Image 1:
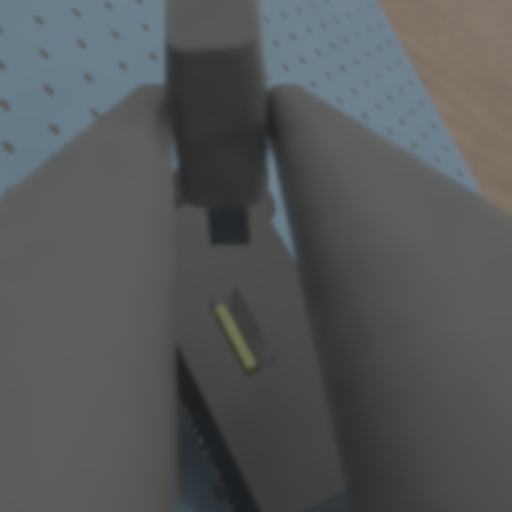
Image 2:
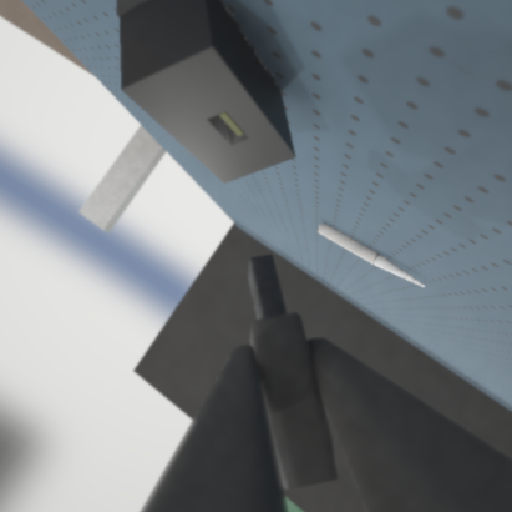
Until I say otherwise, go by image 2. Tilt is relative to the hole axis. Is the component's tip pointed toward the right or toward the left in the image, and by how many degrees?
Toward the left, 3°
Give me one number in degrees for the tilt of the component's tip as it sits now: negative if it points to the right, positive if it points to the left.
+3°
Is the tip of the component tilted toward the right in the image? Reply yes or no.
no
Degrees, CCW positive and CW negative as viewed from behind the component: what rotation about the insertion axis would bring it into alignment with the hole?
25°
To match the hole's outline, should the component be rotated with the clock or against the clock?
against
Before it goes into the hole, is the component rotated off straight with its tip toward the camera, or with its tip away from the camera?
It's rotated with its tip toward the camera.
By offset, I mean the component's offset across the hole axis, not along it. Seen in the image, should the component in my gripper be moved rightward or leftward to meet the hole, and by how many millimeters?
Leftward, 2.0 mm
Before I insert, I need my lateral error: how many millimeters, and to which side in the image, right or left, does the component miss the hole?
2.0 mm, right
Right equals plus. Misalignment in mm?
2.0 mm
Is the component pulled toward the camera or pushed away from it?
pushed
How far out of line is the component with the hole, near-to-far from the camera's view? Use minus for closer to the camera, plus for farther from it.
+3.3 mm
